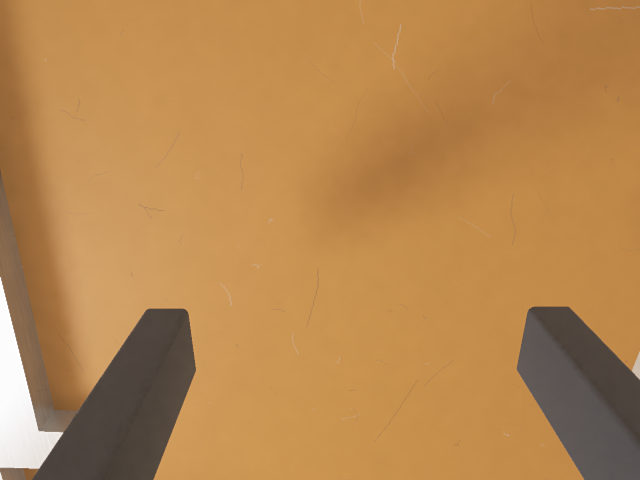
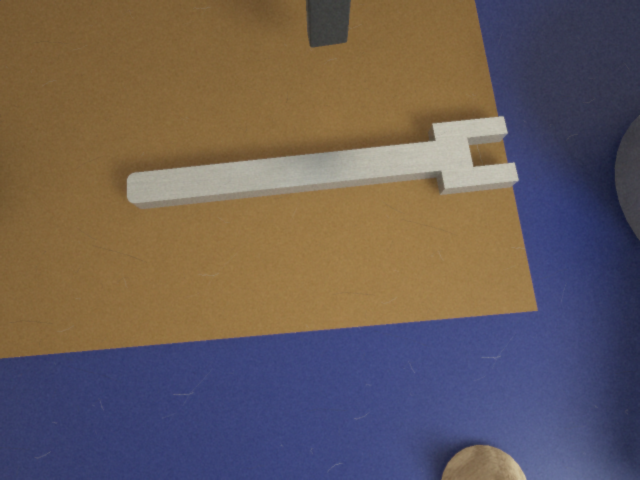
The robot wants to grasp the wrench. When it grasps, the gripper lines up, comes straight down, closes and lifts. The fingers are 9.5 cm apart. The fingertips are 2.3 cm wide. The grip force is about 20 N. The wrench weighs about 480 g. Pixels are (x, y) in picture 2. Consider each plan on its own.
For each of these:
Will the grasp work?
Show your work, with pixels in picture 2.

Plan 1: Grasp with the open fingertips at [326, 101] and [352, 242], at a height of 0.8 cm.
Way in: clear.
The fingers overlap it by 0.4 cm from their tips.
Width at the pads: 1.9 cm
Once gripped, the pads press on it head-on.
Weight: about 480 g
Center of mass: [338, 169], 0.1 cm horizontally from the middle of where it's gripped
The pads can hold that.
Answer: Yes

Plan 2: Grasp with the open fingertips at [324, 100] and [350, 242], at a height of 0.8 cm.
Way in: clear.
The fingers overlap it by 0.3 cm from their tips.
Width at the pads: 2.0 cm
Once gripped, the pads press on it head-on.
Weight: about 480 g
Center of mass: [338, 169], 0.1 cm horizontally from the middle of where it's gripped
The pads can hold that.
Answer: Yes

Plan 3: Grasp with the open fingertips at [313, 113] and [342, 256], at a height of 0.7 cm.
Way in: clear.
The fingers overlap it by 0.5 cm from their tips.
Width at the pads: 1.9 cm
Once gripped, the pads press on it head-on.
Weight: about 480 g
Center of mass: [338, 169], 0.9 cm horizontally from the middle of where it's gripped
The pads can hold that.
Answer: Yes

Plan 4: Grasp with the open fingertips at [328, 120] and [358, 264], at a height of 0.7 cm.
Way in: clear.
The fingers overlap it by 0.5 cm from their tips.
Width at the pads: 1.9 cm
Once gripped, the pads press on it head-on.
Weight: about 480 g
Center of mass: [338, 169], 0.0 cm horizontally from the middle of where it's gripped
The pads can hold that.
Answer: Yes
